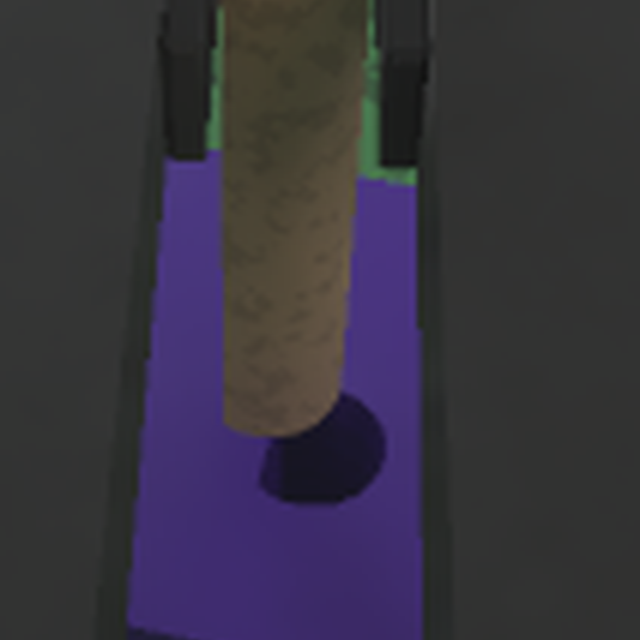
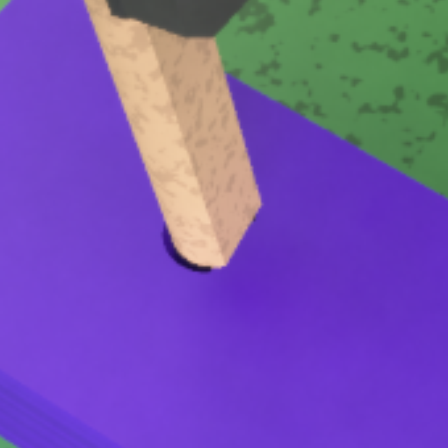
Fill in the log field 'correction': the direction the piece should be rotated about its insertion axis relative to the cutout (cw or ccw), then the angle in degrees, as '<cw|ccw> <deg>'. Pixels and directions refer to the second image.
cw 11
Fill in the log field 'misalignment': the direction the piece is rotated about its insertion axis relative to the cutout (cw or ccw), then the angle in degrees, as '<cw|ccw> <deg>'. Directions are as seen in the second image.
ccw 11
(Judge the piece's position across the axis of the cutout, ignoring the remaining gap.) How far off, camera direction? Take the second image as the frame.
3.0 mm too close to the camera.
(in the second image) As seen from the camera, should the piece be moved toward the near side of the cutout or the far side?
far
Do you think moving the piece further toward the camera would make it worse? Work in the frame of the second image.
Yes
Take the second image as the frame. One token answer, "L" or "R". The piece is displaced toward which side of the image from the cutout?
R
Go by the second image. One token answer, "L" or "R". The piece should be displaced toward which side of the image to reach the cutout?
L
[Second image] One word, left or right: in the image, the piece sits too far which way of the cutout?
right
